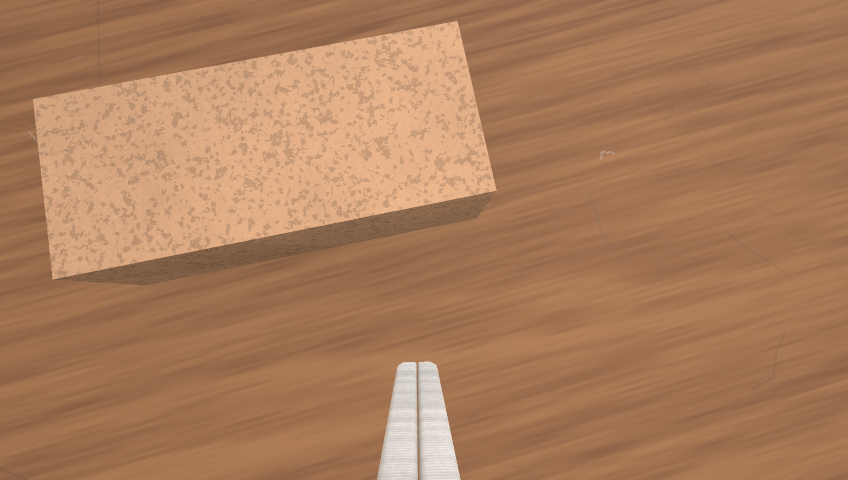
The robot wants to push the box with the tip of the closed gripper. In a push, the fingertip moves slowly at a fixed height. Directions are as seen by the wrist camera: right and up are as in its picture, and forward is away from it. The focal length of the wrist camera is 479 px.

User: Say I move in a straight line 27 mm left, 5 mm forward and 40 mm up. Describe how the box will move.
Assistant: It slides along with almost no turn.

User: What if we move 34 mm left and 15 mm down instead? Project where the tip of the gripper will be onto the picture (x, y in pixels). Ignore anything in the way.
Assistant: (254, 445)

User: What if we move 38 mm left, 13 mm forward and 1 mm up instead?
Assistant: (256, 352)
